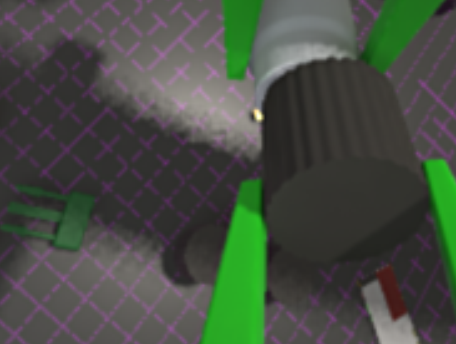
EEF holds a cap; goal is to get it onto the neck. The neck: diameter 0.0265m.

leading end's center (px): (328, 110)
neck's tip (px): (308, 99)
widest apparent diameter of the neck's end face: 104 px
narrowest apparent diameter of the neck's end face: 70 px
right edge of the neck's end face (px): (360, 92)
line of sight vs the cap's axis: 44°
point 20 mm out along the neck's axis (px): (316, 168)
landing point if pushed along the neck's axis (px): (326, 96)
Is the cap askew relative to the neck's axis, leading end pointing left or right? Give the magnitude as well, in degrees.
2° left
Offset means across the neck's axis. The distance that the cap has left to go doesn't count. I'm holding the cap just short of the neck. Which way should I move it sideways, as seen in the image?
Left.
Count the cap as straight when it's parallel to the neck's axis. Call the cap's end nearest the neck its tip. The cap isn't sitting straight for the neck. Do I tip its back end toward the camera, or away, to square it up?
Away
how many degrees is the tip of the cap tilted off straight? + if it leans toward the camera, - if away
-6°
